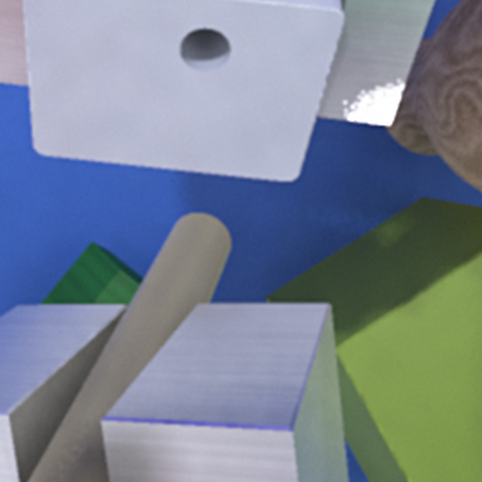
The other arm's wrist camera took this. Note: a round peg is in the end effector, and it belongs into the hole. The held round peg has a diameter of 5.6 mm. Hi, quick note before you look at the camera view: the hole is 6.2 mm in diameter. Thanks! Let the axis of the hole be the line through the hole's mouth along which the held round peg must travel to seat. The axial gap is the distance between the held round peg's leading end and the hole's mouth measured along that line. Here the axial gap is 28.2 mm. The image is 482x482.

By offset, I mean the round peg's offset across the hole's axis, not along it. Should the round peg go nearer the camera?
Yes

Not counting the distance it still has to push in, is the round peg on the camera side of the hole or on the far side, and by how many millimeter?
On the far side, 1.9 mm.

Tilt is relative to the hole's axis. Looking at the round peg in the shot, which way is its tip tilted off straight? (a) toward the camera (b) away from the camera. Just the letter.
b

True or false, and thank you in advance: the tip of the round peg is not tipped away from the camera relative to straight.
False

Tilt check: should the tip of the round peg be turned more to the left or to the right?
left

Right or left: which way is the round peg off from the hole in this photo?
It's off to the right.

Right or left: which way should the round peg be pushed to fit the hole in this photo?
It should be pushed to the left.
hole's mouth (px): (205, 50)
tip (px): (201, 240)
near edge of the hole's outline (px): (206, 28)
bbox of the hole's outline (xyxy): [179, 28, 230, 71]
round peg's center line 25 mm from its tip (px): (104, 440)
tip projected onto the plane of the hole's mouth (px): (209, 63)
